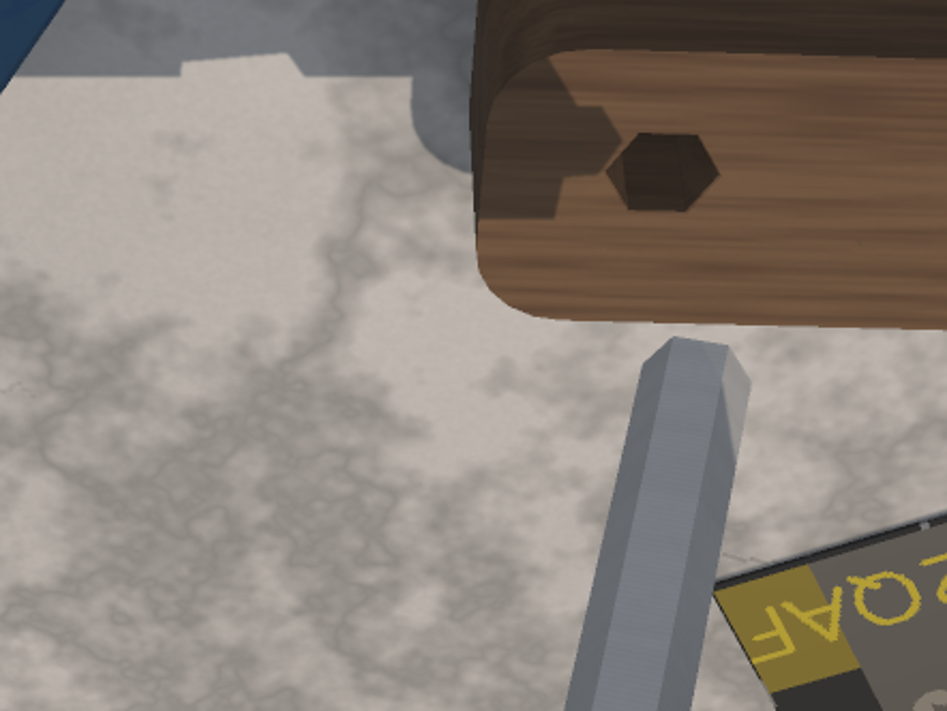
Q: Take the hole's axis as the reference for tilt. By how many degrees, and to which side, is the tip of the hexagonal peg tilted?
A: 14.2° to the right

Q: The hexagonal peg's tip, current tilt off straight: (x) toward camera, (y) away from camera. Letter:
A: x

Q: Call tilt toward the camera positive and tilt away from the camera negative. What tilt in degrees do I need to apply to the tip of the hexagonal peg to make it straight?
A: -1.7°

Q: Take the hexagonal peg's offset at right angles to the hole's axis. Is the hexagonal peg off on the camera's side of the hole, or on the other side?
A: the camera's side

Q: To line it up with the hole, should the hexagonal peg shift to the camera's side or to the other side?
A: the other side
